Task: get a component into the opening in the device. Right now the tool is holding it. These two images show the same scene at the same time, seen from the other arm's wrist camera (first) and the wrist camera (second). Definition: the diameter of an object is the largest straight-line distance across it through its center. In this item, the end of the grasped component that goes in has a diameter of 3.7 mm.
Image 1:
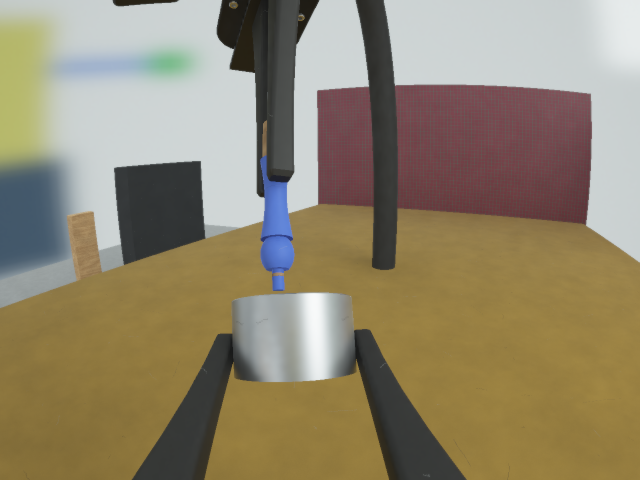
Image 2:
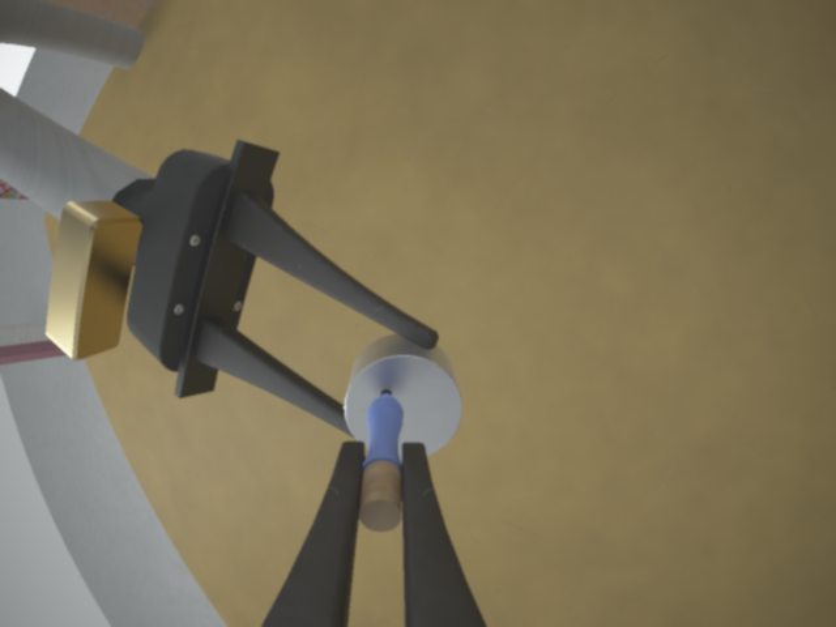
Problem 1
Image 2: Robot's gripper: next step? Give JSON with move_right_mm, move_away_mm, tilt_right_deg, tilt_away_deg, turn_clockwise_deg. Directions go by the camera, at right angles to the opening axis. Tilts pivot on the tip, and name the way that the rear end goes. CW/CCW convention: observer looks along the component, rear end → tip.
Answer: {"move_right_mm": 0.0, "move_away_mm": 0.0, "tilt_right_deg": 0, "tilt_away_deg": 0, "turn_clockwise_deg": 0}
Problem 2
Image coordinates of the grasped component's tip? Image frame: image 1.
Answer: (278,290)
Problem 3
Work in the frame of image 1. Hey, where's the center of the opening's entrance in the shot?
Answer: (278,298)
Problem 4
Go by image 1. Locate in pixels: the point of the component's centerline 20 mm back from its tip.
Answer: (276,229)
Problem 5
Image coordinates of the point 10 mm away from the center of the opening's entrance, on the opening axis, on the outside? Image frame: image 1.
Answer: (277,267)
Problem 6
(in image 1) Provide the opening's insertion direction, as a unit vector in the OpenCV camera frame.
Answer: [0.06, 0.96, -0.27]
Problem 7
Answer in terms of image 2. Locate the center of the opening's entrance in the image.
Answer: (386,395)
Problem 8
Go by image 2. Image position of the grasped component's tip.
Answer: (386,398)
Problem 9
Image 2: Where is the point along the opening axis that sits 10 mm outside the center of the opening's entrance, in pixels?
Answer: (385,408)
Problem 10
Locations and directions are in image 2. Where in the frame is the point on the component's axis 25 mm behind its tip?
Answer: (384,435)
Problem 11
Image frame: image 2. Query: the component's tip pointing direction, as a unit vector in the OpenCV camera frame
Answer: [-0.04, -0.25, 0.97]
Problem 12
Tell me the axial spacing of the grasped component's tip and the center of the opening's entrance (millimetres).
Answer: 2.6
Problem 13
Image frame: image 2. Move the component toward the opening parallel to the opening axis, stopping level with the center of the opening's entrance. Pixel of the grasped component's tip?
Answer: (386,395)
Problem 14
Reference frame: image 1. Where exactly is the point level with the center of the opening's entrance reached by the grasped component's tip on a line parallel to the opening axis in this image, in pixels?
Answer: (278,298)
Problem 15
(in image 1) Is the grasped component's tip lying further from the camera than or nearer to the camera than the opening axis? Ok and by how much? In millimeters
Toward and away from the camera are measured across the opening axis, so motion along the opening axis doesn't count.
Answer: 0.0 mm
